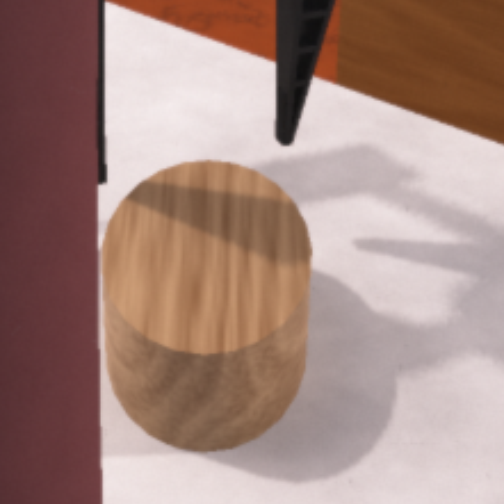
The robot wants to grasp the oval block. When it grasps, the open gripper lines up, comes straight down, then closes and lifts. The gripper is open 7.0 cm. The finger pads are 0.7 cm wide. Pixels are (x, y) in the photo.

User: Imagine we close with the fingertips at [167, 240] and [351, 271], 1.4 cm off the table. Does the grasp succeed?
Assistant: No
